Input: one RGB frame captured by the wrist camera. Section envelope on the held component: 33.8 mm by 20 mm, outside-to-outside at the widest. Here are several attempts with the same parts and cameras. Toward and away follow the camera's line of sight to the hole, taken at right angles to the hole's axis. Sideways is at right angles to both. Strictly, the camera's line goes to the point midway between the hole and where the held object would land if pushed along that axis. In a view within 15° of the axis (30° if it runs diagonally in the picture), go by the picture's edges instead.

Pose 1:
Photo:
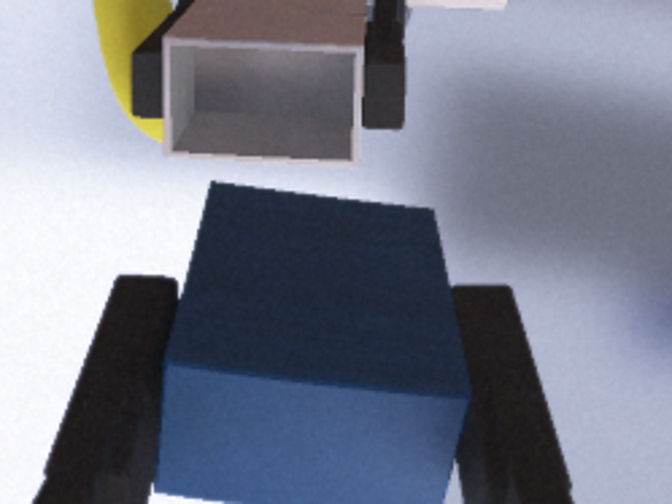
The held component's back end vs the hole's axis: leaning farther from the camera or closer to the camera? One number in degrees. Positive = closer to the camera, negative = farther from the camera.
-3.0
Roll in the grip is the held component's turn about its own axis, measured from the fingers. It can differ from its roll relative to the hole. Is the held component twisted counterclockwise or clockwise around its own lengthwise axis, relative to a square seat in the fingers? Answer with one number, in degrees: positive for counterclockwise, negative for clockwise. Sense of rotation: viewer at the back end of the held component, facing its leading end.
-6.2
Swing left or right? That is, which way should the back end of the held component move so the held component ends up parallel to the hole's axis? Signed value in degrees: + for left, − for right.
3.3
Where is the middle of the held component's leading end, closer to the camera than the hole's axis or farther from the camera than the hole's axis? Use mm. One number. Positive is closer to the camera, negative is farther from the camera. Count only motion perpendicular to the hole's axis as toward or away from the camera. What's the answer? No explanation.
-7.2
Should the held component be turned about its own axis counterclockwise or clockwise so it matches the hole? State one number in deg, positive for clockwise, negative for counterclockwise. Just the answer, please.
-6.2

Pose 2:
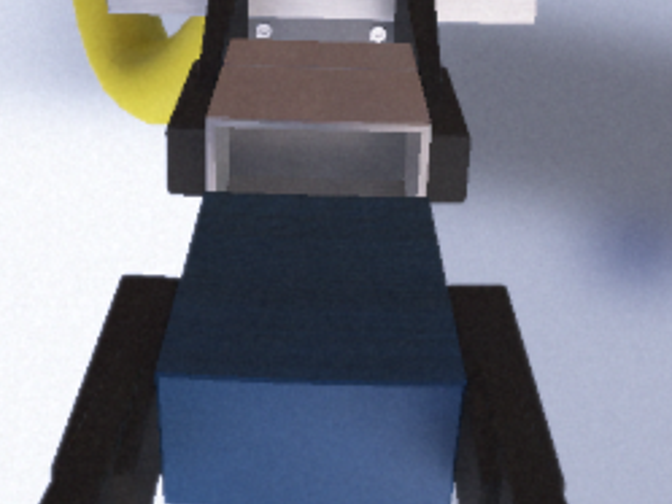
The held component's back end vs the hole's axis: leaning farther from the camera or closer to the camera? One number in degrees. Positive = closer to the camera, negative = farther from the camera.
0.0
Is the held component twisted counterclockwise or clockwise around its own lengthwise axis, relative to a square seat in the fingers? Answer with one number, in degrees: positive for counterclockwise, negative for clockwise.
0.0
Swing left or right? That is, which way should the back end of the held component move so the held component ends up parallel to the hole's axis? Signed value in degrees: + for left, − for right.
0.0
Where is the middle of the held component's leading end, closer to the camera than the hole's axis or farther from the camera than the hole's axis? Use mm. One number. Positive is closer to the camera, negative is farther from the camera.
0.0
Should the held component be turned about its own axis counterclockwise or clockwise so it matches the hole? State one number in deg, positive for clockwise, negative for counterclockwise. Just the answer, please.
0.0

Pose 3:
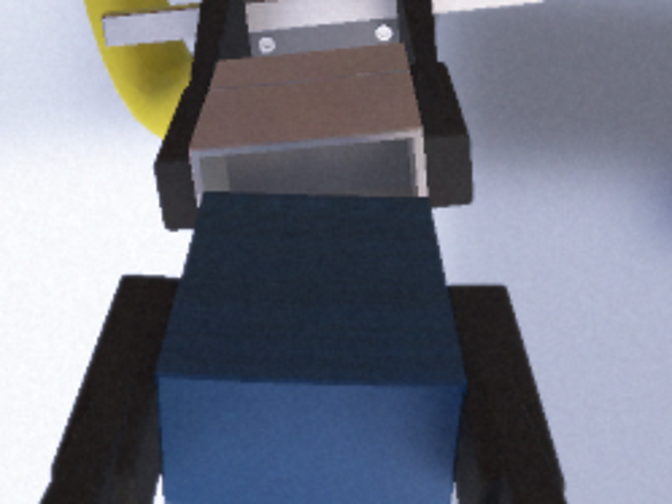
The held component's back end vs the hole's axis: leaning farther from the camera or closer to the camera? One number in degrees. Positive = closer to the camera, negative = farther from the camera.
0.1
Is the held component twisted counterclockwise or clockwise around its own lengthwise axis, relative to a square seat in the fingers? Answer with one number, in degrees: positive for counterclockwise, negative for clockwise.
0.0
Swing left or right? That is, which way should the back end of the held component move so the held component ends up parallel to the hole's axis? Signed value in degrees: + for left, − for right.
0.2
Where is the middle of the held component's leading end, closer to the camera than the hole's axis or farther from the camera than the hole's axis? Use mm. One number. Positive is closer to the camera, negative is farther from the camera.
-0.1
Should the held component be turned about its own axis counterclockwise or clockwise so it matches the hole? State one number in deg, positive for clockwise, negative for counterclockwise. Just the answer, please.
-7.7

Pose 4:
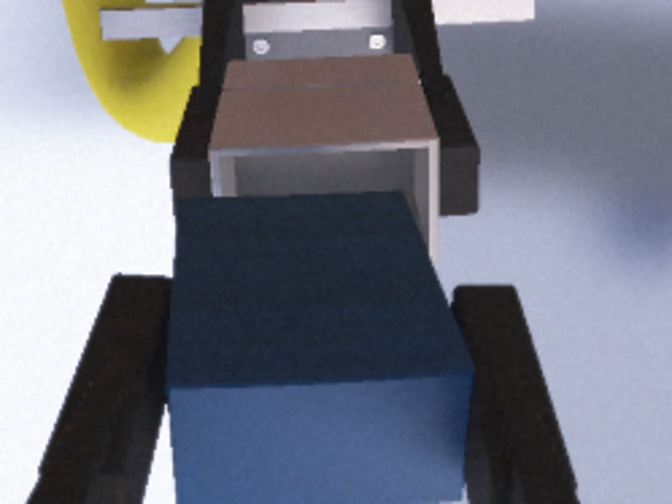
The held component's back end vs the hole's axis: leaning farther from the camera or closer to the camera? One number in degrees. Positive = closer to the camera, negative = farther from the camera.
-0.1
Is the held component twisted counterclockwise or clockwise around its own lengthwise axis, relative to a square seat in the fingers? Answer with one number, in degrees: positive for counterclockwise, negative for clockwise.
1.3
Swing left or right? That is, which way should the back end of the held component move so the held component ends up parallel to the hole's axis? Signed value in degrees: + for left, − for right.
4.8
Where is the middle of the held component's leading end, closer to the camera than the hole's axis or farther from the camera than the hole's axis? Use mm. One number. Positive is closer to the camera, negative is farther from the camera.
2.4
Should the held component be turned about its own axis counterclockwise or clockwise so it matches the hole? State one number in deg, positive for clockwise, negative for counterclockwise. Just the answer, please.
-2.7

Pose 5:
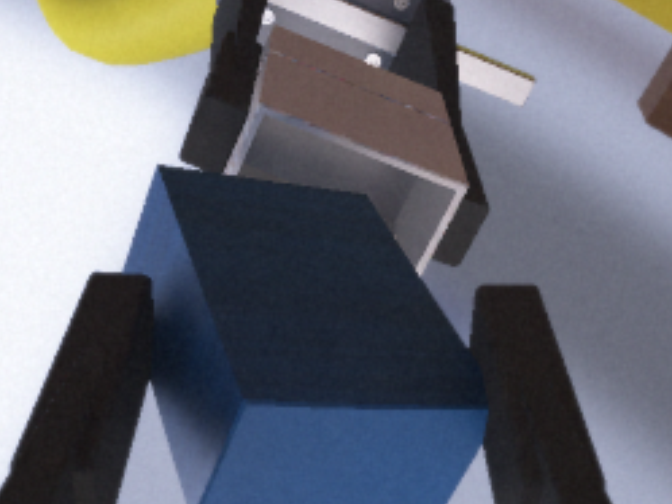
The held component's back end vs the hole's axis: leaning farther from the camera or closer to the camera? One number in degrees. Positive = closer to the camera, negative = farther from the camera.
-8.2
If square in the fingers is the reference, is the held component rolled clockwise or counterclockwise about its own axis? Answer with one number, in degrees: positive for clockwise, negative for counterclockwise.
19.0
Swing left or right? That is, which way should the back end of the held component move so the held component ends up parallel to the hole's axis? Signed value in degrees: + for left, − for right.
19.4
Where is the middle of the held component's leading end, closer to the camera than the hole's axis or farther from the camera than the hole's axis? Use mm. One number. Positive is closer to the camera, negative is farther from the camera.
4.1
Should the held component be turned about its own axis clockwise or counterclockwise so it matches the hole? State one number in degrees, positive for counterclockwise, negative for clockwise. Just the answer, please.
-4.4

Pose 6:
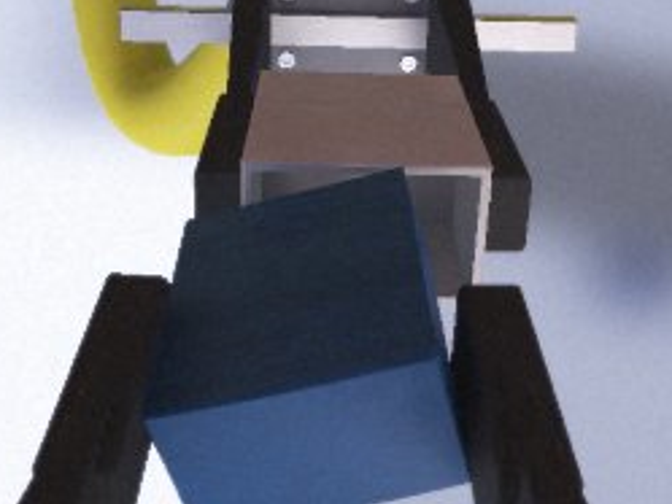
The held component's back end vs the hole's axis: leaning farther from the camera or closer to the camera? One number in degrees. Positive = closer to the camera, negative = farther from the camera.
-2.9
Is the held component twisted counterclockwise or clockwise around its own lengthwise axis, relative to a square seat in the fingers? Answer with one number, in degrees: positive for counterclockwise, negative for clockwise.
17.0
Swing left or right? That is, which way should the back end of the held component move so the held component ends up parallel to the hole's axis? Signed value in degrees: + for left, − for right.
0.9
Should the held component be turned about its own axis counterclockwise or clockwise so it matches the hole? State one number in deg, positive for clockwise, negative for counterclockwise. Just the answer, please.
17.0

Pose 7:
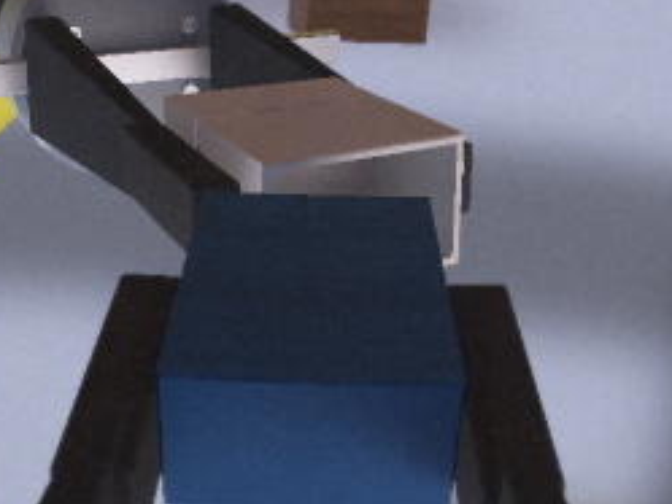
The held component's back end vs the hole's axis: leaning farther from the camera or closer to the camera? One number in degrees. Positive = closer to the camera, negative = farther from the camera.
18.5
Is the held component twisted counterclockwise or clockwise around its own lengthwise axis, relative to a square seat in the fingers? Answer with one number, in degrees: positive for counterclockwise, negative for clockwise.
0.0
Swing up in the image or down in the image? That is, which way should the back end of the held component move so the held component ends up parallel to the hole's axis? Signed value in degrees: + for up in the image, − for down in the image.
21.6
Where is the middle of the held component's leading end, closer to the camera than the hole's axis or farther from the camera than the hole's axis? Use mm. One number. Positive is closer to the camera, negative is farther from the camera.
12.1
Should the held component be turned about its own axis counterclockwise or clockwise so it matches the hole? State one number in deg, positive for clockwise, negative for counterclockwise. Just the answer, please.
0.0

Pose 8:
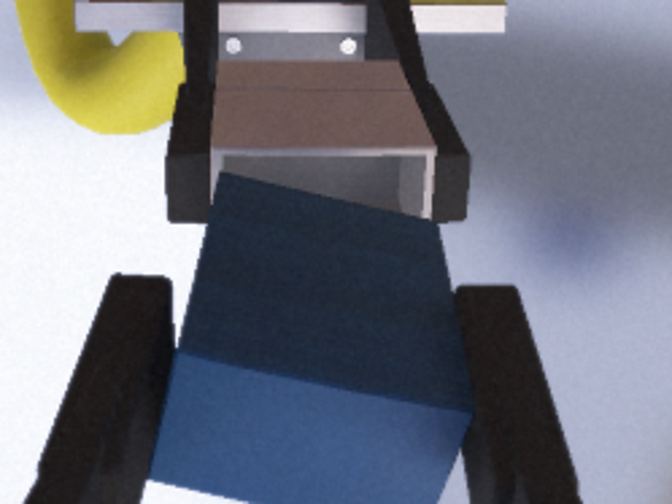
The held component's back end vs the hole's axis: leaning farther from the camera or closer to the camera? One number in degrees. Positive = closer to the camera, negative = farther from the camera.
0.7
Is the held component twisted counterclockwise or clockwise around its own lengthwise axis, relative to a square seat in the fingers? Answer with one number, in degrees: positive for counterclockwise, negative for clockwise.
-12.7
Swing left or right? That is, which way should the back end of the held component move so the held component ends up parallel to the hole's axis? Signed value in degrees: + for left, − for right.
-4.2
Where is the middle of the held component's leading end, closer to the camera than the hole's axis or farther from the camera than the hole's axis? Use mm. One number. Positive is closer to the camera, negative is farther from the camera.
4.2
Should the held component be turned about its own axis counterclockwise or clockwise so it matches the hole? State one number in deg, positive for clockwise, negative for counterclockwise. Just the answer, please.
-12.7
